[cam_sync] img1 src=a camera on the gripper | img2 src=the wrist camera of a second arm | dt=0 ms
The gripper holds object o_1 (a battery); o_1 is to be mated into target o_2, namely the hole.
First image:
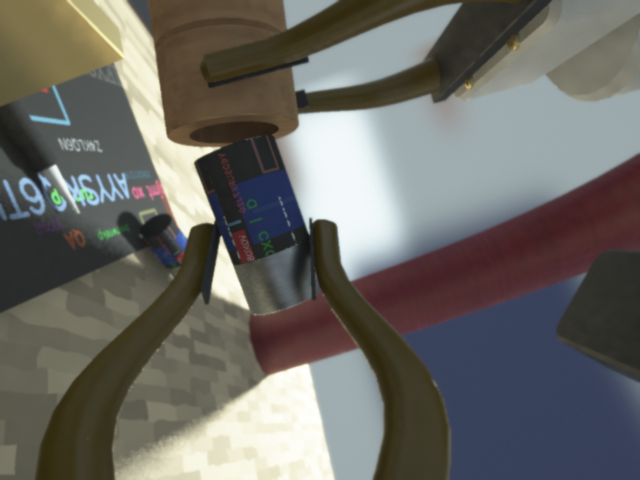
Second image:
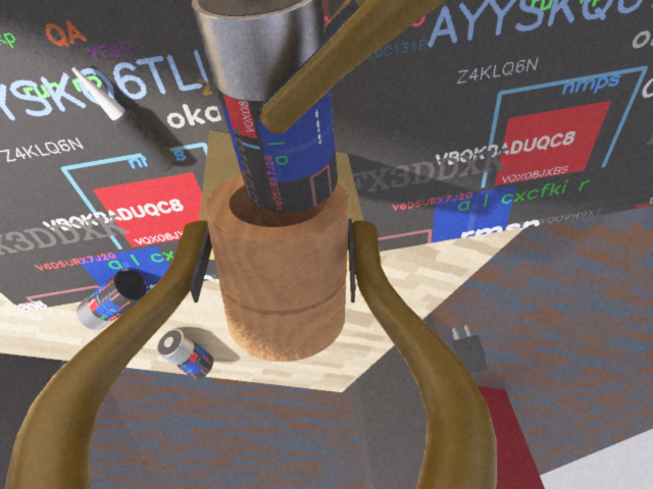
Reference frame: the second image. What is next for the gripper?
Swing the battery's tail end 6° right and 12° away from the camera, pivoting on its tip. Shift the battery 4 mm left. Then slide it straight in.
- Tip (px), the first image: (234, 149)
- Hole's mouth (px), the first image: (234, 133)
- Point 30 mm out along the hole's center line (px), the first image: (247, 226)
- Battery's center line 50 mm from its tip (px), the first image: (289, 298)
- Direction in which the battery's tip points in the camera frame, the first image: [-0.33, -0.94, -0.12]
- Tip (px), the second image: (292, 181)
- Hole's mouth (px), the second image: (278, 199)
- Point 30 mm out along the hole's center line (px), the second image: (270, 96)
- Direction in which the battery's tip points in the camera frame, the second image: [0.08, 0.65, 0.75]
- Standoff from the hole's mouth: 6 mm
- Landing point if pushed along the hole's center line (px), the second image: (292, 199)
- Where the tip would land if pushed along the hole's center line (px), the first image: (231, 130)

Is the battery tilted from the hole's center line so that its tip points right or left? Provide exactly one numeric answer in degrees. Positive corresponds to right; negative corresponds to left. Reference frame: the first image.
-13
